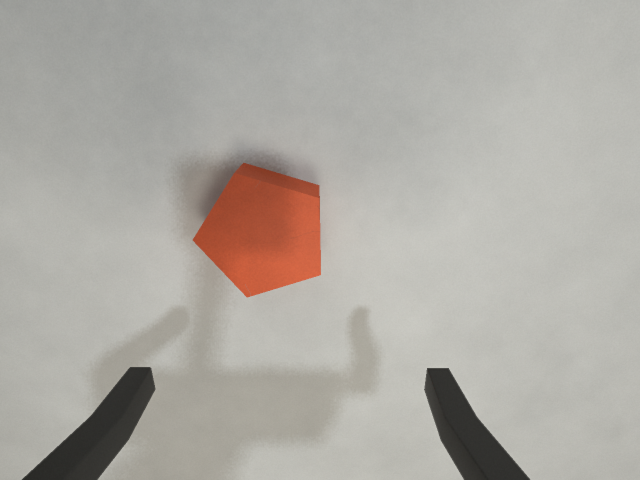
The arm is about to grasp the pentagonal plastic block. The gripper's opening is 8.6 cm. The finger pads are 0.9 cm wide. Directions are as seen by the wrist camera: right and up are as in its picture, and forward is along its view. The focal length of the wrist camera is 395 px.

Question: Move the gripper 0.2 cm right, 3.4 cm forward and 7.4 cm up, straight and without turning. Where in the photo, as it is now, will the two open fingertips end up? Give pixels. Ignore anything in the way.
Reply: [192, 164] and [407, 164]

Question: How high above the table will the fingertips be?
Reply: 3.0 cm

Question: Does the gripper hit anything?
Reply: No.

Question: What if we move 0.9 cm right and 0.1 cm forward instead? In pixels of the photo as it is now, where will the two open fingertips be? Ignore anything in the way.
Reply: [181, 378] and [452, 378]

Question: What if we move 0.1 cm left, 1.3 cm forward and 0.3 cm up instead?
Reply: [167, 357] and [412, 357]

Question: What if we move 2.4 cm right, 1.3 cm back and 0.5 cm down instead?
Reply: [219, 413] and [524, 414]

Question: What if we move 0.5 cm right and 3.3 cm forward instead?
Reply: [199, 349] and [414, 350]

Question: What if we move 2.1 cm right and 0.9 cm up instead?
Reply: [220, 349] and [493, 349]

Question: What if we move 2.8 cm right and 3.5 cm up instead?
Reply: [242, 267] and [514, 267]
